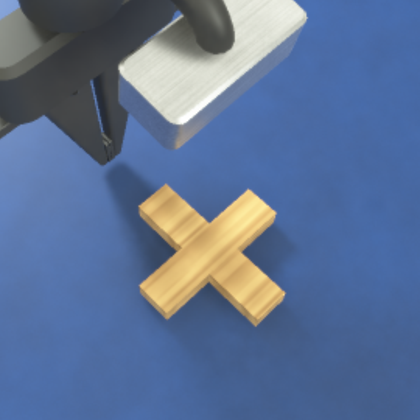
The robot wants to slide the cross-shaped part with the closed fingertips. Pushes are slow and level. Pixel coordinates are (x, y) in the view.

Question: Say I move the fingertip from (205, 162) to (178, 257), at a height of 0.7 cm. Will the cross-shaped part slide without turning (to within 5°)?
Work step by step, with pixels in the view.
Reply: In the view, it goes mostly down.
The center of mass is at (209, 252).
The push's line passes left of the center of mass.
Pushing down, left of the center of mass, turns it counterclockwise.
Answer: No
